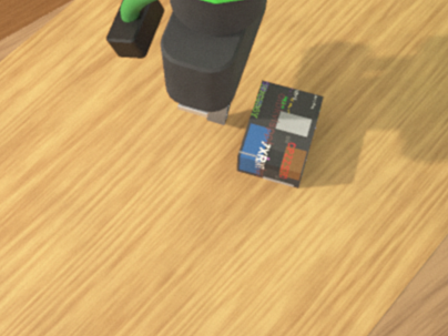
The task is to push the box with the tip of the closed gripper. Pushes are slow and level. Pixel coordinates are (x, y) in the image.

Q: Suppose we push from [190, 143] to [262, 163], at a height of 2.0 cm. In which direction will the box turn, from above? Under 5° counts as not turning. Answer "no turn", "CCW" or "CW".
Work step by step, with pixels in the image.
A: In the image, it goes mostly right.
The center of mass is at [280, 133].
The push's line passes below the center of mass.
Pushing right, below the center of mass, turns it counterclockwise.
Answer: CCW
